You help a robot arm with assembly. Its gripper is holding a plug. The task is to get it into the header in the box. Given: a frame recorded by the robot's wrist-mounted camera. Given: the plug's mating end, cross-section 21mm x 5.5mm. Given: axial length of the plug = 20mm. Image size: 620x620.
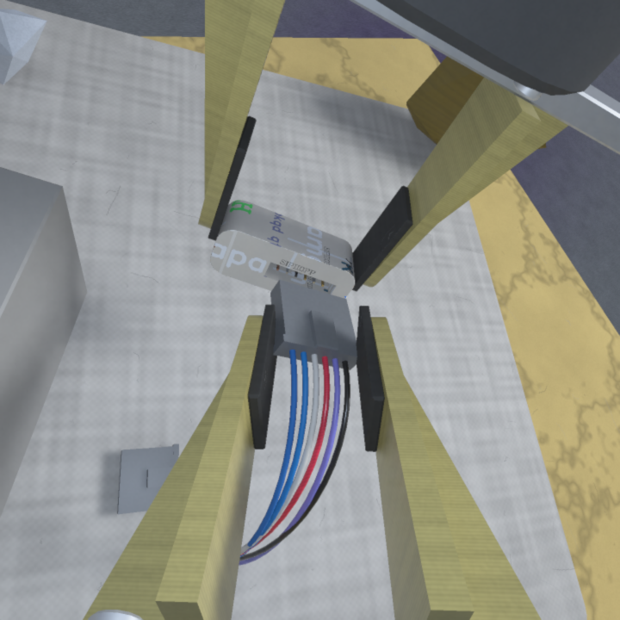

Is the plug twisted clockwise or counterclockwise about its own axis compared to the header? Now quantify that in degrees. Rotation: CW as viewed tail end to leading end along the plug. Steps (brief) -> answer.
Across its leading end, its midline runs from (274, 285) to (340, 304)
Matched to the header, that would run from (273, 287) to (342, 301)
So it's rolled about 5° clockwise
So: clockwise, 5°
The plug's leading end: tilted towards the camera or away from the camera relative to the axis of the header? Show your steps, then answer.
If it were straight, the plug would be seen about 43° from end-on
It's seen about 50° from end-on
Its tail end leans 50 - 43 = 7° away from the camera, so its leading end points towards the camera
So: towards
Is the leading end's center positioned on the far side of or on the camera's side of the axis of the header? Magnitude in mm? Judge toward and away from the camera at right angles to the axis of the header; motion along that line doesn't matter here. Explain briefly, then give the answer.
Leading end at (309, 295), header at (300, 281)
Gap along the axis ≈ 12.0 mm
Pushed straight in, it lands at (310, 267)
Its miss has a component of 13.9 px towards the camera
Scale that way ≈ 2.6 px/mm
Offset = 13.9 / 2.6 = 5.3 mm
So: camera's side, 5.3 mm
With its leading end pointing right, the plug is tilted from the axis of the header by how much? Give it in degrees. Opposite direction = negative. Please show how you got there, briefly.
Leading end at (309, 295)
10 mm back along its center line: (314, 324)
If it were straight, that would be at (308, 321)
The difference has a component of 5.9 px right
At about 3.89 px/mm, that's 5.9 / 3.89 = 1.5 mm
Its tail end leans asin(1.5 / 10) = 9° that way, so its leading end points left
So: -9
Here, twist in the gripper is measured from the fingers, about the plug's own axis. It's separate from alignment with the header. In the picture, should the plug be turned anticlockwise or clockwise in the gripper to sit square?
anticlockwise
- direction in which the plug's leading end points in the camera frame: [-0.12, -0.78, 0.61]
